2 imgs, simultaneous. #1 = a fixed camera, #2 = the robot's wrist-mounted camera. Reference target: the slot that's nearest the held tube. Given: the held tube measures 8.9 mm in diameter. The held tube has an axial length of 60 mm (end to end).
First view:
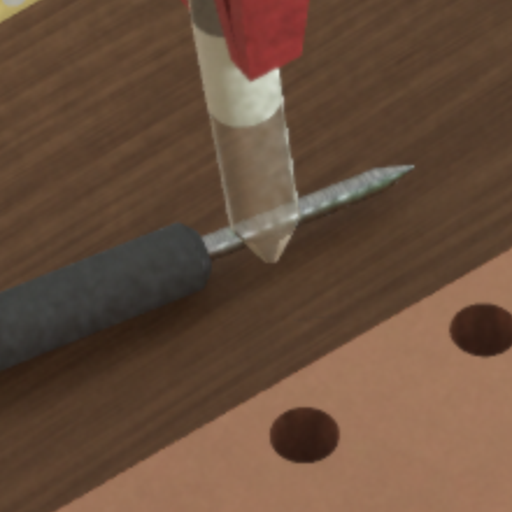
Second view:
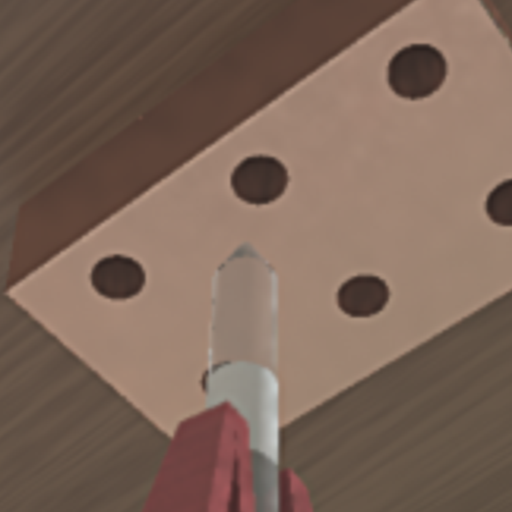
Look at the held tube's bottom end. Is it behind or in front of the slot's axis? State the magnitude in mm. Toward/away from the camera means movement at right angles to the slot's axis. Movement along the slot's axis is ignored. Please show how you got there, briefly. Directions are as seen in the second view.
The second view: tip at [246, 248], slot at [259, 180]
The first view: tip at [270, 256], slot at [304, 435]
Let g be the gap along the axis, d the offset away from the second view's camera, and s the offset to the right in the second view
s ≈ -3.4 mm
In the second view it looks 9.5 mm out along the axis: 0.51 g + 0.86 d + 0.01 s = 9.5
In the first view it looks 23.1 mm out along the axis: 0.6 g - 0.8 d + 0.05 s = 23.1
Solving: g = 29.9 mm, d = -6.7 mm
Answer: 6.7 mm in front
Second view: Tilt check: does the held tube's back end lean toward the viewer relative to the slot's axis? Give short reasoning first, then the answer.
If it were straight, the held tube would be seen about 34° from end-on
It's seen about 36° from end-on
Its back end leans 36 - 34 = 2° away from the viewer, so its tip points toward the viewer
Answer: No
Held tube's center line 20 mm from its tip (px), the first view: [253, 154]
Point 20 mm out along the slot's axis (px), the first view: [302, 342]
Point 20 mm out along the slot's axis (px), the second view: [268, 245]
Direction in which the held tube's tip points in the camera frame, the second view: [0.01, -0.66, 0.75]
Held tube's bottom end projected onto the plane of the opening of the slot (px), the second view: [235, 148]
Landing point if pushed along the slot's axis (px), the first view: [276, 399]
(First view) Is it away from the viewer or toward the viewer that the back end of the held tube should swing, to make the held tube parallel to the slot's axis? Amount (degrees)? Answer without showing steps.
2° away
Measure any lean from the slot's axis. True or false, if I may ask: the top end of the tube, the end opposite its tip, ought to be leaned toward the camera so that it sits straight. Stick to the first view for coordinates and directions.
False
